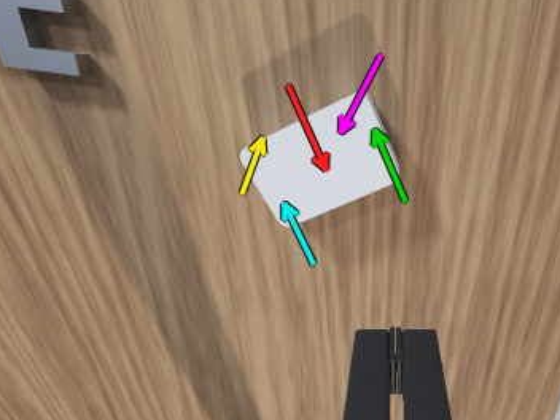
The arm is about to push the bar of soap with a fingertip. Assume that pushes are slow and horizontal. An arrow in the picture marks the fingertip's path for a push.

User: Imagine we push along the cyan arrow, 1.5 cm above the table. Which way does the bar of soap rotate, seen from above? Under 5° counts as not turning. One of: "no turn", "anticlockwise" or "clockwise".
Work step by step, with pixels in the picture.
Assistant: The push goes from (313, 263) to (284, 204).
In the picture, it goes mostly up.
The center of mass is at (323, 161).
The push's line passes left of the center of mass.
Pushing up, left of the center of mass, turns it clockwise.
Answer: clockwise
